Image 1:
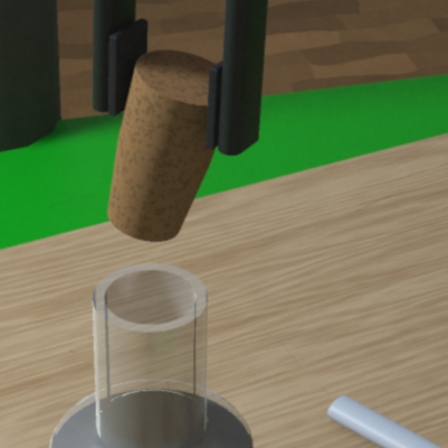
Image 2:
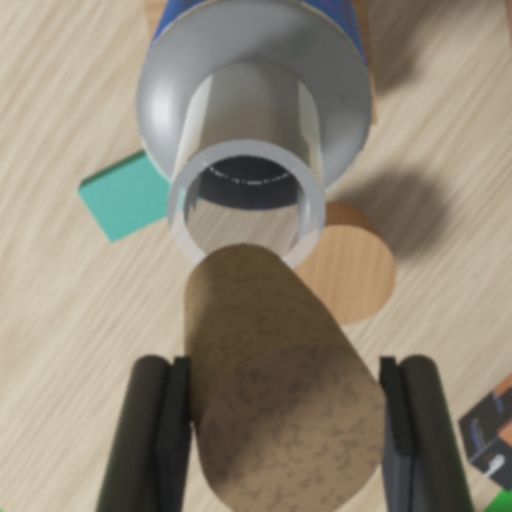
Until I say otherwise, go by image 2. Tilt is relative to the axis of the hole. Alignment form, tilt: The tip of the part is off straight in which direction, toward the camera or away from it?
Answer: The tip is off straight by 9° away from the camera.

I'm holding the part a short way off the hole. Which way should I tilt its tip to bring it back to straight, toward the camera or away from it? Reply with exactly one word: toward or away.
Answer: toward

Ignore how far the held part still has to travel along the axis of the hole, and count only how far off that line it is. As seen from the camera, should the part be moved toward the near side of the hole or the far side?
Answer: near

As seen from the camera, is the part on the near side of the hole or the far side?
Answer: far

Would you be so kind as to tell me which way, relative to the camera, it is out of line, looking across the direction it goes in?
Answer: Away from the camera

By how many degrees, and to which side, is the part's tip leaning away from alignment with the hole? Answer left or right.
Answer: 11 degrees, left

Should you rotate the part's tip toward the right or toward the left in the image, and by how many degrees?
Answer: Toward the right, 11°

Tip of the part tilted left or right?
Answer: Left
